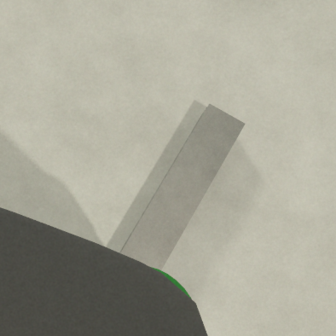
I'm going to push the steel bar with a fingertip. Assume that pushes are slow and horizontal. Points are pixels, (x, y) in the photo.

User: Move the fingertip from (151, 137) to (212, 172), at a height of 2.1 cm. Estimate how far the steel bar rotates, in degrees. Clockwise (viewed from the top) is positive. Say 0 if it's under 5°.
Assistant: 25
